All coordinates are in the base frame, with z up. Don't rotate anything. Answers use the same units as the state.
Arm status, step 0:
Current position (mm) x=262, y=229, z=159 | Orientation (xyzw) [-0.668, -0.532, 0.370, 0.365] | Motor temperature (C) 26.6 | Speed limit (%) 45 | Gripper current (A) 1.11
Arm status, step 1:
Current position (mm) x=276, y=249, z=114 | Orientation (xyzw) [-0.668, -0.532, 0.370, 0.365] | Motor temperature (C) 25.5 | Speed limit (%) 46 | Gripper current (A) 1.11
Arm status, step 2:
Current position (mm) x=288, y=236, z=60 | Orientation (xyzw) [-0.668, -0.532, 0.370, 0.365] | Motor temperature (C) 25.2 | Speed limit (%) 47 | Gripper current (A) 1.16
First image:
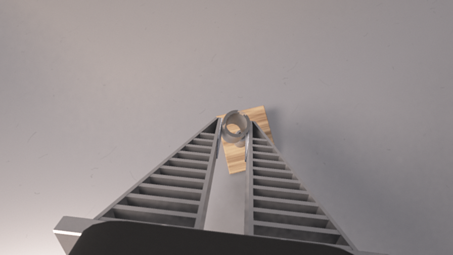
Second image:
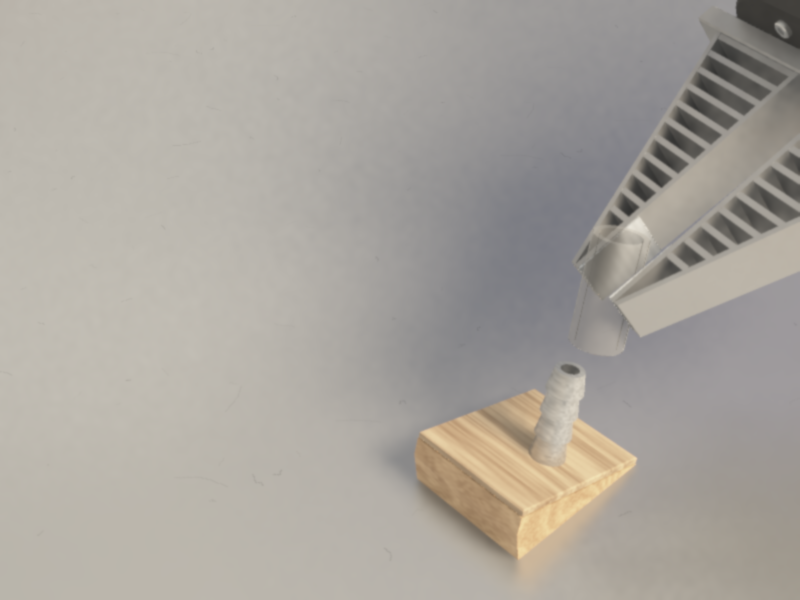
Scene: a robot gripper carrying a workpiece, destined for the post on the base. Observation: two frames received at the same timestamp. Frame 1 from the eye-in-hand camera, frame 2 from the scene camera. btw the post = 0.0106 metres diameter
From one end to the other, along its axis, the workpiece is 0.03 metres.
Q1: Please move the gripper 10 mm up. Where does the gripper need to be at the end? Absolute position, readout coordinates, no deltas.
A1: x=288, y=236, z=70
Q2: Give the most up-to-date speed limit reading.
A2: 47%
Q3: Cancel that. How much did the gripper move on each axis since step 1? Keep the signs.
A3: x=12, y=-13, z=-54
